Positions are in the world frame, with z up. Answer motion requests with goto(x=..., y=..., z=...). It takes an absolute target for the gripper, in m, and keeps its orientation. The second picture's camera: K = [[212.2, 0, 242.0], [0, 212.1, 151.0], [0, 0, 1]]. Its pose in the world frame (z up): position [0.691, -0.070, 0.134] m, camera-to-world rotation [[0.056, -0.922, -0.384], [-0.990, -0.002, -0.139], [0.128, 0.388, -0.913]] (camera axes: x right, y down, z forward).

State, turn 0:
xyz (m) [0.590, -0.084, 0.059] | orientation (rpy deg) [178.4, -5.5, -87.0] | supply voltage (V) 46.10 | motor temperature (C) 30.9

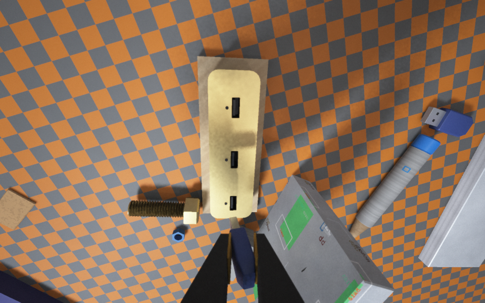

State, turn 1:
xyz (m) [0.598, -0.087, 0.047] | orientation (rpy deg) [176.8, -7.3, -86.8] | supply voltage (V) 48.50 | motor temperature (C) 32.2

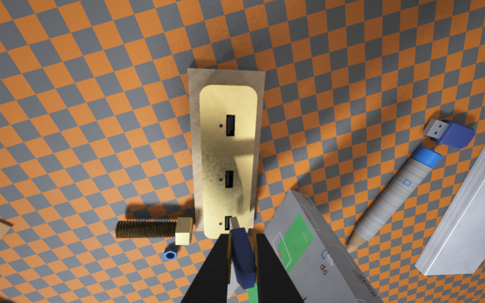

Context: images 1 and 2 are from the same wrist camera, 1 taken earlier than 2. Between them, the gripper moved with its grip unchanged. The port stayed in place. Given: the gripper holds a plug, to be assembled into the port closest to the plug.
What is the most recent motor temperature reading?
32.2 C

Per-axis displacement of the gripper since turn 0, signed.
[0.008, -0.003, -0.012]

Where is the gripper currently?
[0.598, -0.087, 0.047]

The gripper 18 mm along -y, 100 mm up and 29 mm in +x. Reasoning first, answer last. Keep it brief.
Now at [0.598, -0.087, 0.047]
Move by [0.029, -0.018, 0.100]
x: 0.598 + 0.029 = 0.627
y: -0.087 - 0.018 = -0.105
z: 0.047 + 0.100 = 0.147
Answer: goto(x=0.627, y=-0.105, z=0.147)
